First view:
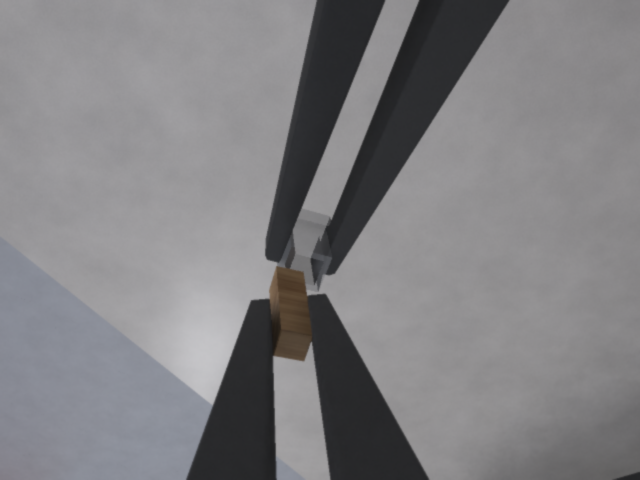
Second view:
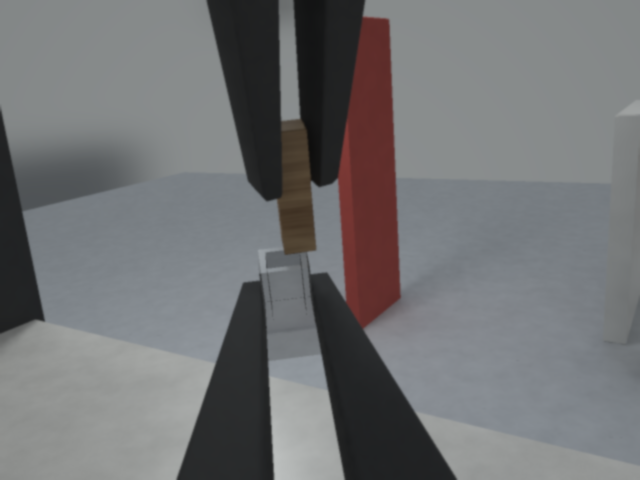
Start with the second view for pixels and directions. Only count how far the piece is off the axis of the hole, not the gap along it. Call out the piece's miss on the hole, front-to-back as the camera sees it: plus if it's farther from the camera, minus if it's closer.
+4.2 mm
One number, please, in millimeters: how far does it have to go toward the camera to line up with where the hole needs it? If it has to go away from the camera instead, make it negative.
+4.2 mm
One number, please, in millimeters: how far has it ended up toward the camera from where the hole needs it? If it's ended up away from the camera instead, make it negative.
-4.2 mm
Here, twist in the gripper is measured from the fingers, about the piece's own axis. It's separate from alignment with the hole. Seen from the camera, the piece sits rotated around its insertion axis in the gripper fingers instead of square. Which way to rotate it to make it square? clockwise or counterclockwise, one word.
counterclockwise
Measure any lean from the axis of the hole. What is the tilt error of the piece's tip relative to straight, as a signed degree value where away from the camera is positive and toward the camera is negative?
+2.1°
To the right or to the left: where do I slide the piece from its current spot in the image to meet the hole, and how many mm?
To the left, 4.1 mm
